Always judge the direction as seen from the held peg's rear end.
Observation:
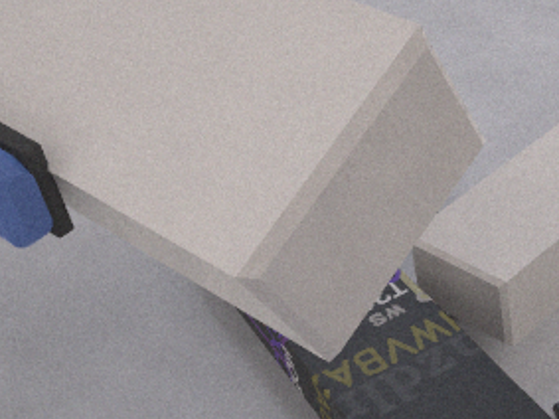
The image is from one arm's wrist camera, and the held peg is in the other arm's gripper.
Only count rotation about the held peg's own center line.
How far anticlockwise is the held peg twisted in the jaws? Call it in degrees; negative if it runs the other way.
-24
